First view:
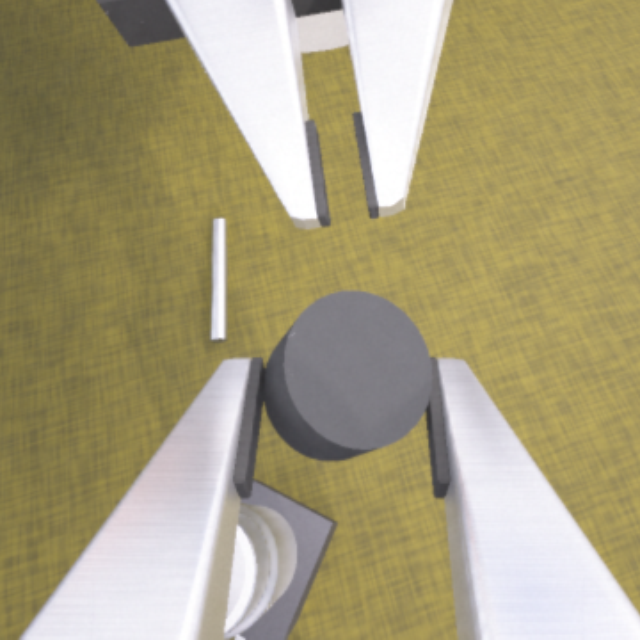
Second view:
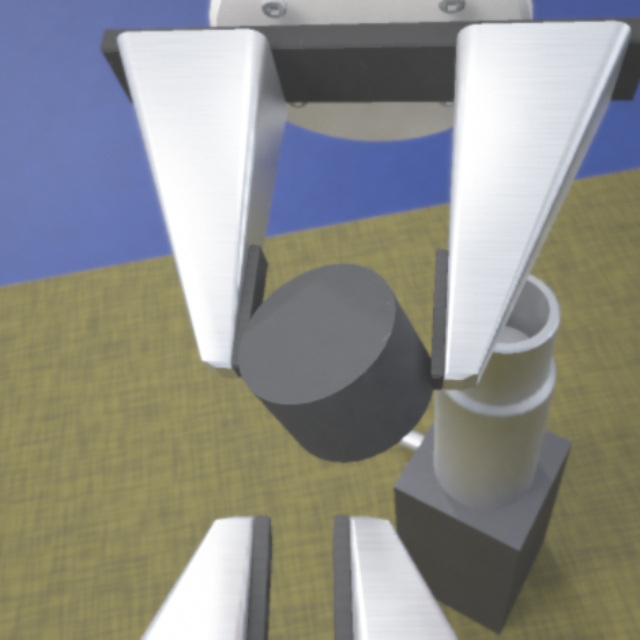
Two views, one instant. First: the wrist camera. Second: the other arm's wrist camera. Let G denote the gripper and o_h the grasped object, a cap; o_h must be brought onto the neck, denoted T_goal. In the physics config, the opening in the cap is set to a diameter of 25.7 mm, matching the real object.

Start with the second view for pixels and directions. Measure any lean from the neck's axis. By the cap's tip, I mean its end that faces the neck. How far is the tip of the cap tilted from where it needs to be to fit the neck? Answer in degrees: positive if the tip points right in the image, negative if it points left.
+19.5°
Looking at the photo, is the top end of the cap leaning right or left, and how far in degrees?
Left, 19.5°
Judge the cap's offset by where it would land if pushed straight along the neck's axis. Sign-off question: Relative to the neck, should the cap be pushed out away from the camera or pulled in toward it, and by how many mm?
Out away from the camera, 34.0 mm
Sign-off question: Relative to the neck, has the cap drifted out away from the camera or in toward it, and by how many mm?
In toward the camera, 34.0 mm
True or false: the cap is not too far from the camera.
True
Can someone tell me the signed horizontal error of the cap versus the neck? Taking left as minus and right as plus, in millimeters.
-27.8 mm
